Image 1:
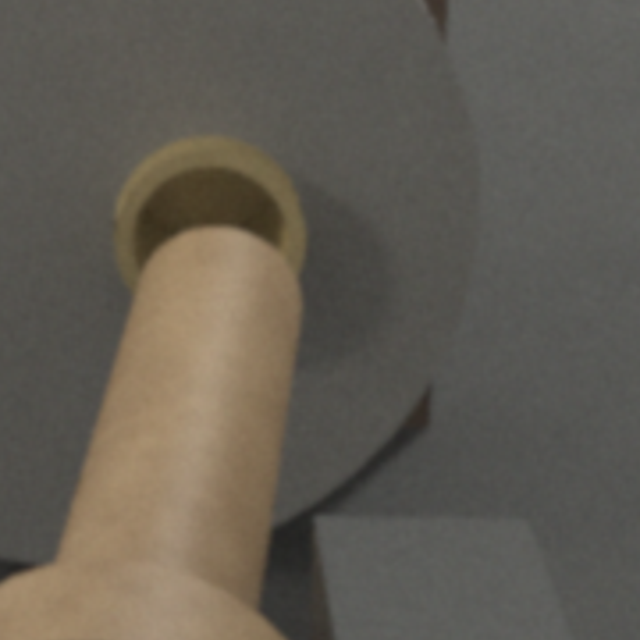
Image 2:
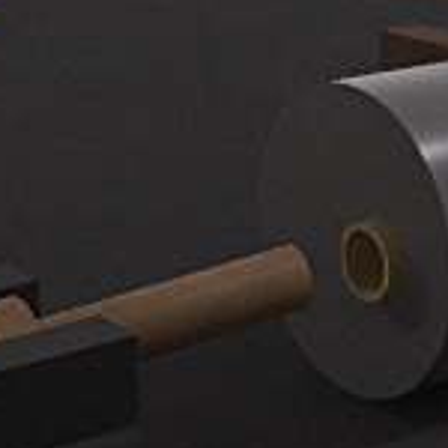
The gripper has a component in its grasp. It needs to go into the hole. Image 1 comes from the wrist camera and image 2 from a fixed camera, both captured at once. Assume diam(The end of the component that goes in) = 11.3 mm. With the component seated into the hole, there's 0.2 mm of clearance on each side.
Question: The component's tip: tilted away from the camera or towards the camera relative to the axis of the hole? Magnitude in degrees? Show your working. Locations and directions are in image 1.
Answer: Tip at [219, 303]
30 mm back along its center line: [166, 539]
If it were straight, that would be at [238, 492]
The difference has a component of 43.3 px away from the camera
At about 16.65 px/mm, that's 43.3 / 16.65 = 2.6 mm
Its tail end leans asin(2.6 / 30) = 5° that way, so its tip points towards the camera
Answer: towards, 5°

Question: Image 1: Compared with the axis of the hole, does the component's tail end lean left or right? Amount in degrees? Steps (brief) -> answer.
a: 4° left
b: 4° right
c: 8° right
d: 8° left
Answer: Tip at [219, 303]
30 mm back along its center line: [166, 539]
If it were straight, that would be at [238, 492]
The difference has a component of 76.5 px left
At about 17.8 px/mm, that's 76.5 / 17.8 = 4.3 mm
Its tail end leans asin(4.3 / 30) = 8° that way, so its tip points right
Answer: d
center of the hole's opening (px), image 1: [210, 241]
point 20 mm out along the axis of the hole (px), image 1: [219, 339]
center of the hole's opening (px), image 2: [364, 262]
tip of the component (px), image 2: [297, 276]
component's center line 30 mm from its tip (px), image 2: [137, 326]
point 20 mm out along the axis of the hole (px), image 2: [272, 286]
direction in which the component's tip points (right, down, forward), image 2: [0.83, -0.17, 0.53]
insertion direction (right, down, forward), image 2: [0.75, -0.08, 0.66]
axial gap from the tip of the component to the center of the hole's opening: 14.9 mm
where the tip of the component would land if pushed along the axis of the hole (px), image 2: [364, 259]
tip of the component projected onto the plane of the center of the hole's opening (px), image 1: [212, 232]

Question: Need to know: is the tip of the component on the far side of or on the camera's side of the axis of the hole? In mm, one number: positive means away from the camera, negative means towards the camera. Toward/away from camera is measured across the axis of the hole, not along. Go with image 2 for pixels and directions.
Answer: -0.4

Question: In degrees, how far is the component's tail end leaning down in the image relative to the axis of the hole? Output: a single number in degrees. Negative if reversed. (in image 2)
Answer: 2
